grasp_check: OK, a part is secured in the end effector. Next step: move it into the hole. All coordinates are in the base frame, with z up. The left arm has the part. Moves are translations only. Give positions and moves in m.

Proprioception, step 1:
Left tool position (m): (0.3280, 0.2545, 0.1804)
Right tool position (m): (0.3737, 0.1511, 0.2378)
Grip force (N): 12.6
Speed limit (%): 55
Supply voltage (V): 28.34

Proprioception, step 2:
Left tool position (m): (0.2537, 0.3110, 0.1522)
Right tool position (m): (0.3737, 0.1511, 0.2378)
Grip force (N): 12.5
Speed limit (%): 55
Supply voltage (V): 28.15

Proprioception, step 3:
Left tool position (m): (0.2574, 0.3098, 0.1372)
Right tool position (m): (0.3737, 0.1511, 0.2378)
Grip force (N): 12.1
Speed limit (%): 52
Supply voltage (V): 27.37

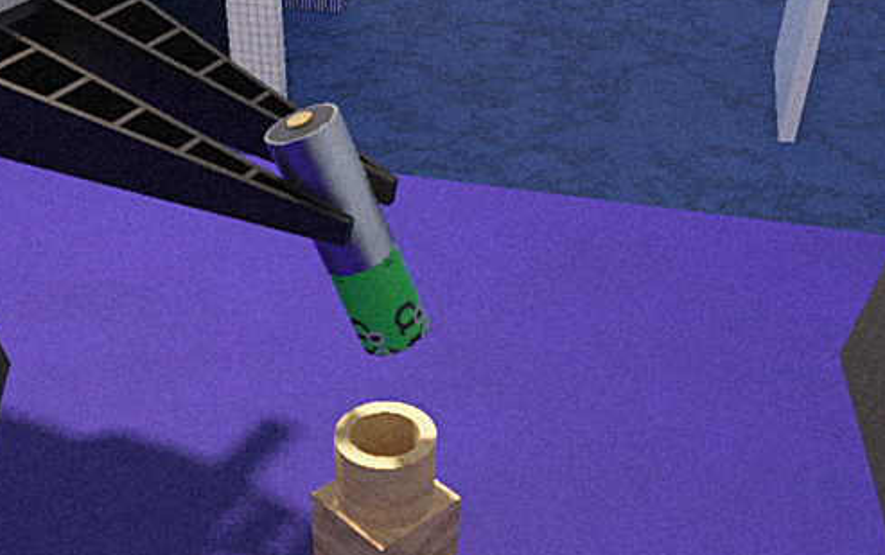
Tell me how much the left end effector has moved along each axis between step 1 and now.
(-0.0706, 0.0553, -0.0432)
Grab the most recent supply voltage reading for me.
27.37 V
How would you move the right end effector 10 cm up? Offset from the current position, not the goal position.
(0.0000, 0.0000, 0.1000)
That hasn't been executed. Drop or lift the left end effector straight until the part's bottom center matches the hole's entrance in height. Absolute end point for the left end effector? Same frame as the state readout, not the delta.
(0.2574, 0.3098, 0.1001)
